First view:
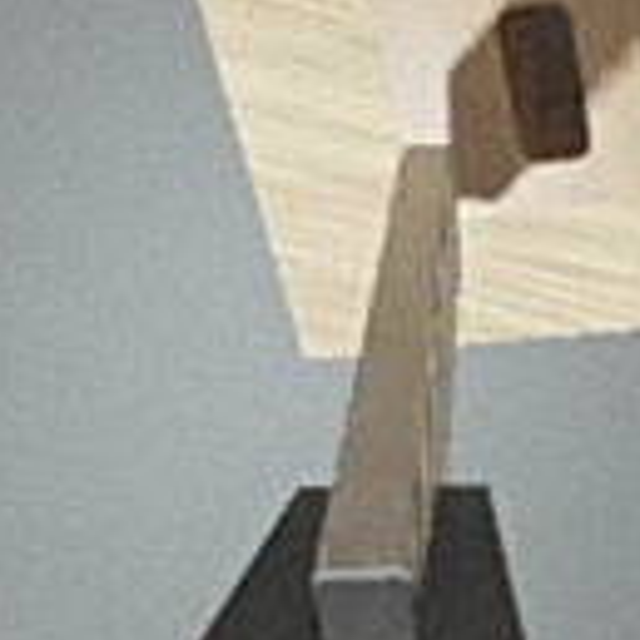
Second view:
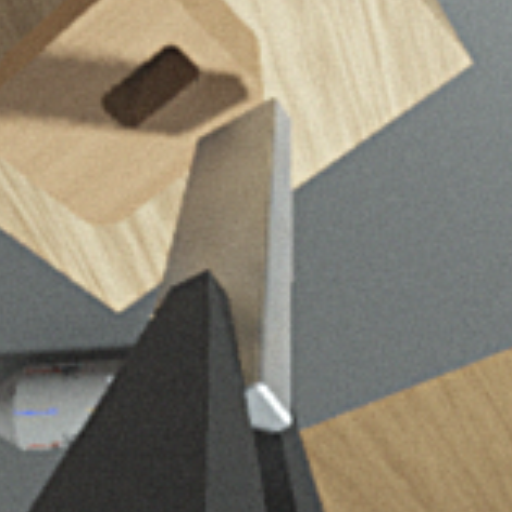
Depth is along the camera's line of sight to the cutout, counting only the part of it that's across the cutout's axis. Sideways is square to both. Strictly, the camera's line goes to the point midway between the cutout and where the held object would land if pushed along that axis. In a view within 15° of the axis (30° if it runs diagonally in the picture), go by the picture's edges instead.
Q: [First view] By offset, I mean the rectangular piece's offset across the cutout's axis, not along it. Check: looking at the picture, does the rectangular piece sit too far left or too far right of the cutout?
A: Too far left

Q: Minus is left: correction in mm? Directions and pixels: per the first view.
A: 8.2 mm

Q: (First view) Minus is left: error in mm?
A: -8.2 mm

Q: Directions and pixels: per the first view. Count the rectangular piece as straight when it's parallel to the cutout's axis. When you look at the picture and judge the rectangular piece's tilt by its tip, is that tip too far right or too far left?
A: The tip is too far left.

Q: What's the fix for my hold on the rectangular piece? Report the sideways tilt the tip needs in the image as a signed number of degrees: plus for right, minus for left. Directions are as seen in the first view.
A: 7.2°

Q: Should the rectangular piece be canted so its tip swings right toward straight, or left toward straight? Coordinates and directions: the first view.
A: Right

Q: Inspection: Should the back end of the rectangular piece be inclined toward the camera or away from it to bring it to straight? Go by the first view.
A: The back end should be inclined 3.2° away from the camera.

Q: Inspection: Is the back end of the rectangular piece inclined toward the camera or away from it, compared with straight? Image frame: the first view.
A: The back end is inclined 3.2° toward the camera.

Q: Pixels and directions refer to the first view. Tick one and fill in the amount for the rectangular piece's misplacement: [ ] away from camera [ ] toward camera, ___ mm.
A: Away from camera, 19.2 mm

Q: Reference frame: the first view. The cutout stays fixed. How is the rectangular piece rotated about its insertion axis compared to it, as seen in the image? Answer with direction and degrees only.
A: clockwise 9.0 degrees

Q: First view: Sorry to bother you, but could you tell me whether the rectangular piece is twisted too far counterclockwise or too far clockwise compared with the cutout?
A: Clockwise

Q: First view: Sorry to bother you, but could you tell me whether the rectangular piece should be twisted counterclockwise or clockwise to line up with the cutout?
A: Counterclockwise
